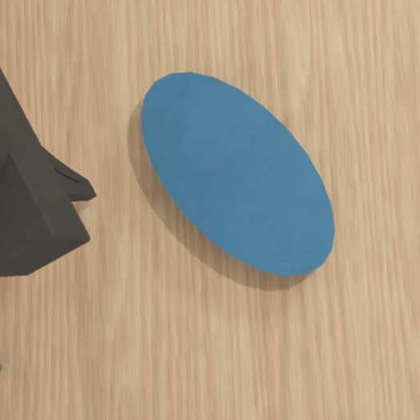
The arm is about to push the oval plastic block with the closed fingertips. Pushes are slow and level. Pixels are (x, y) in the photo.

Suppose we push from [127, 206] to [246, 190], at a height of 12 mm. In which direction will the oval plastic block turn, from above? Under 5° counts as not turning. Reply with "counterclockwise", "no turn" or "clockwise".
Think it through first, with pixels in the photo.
In the photo, it goes mostly right.
The center of mass is at [238, 174].
The push's line passes below the center of mass.
Pushing right, below the center of mass, turns it counterclockwise.
Answer: counterclockwise
